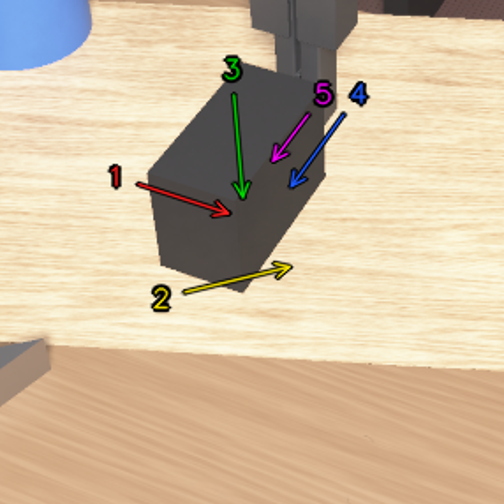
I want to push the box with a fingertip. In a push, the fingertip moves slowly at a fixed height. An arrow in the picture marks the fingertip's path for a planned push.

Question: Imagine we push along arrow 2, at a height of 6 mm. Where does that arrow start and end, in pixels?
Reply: From (184, 292) to (289, 267)

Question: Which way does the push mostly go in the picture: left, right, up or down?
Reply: right

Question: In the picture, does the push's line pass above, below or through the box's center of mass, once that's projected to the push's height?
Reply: Below it

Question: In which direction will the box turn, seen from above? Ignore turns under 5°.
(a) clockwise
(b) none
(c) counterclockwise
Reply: c
